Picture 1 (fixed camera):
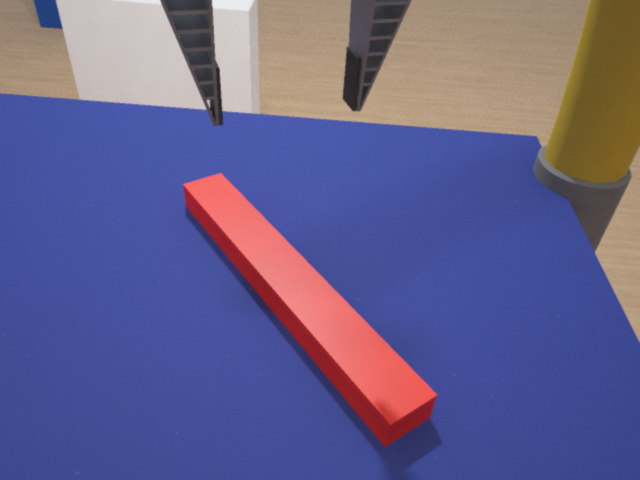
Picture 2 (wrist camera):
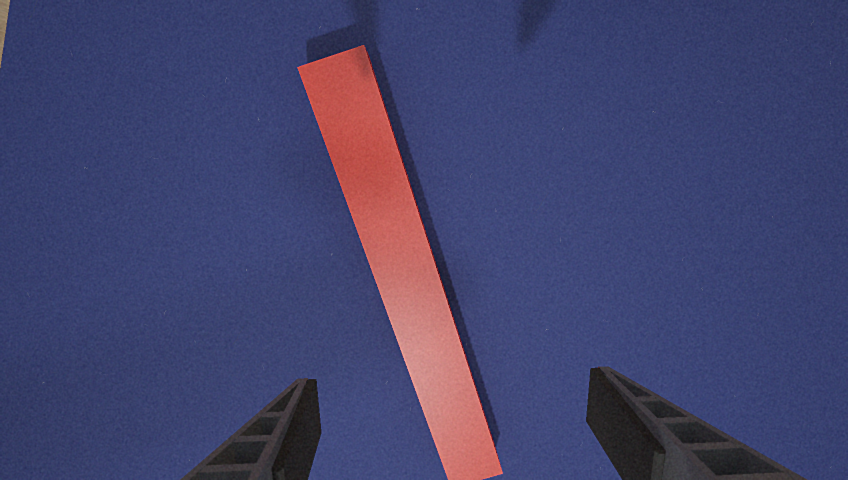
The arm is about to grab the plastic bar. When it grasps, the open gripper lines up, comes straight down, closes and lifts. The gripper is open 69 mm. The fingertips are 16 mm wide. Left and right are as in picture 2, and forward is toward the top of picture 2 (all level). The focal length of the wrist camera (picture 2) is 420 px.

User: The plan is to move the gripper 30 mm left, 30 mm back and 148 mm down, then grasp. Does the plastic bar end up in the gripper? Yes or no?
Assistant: No

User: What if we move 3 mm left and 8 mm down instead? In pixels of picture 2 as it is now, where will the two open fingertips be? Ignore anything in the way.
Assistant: [315, 388] and [566, 378]
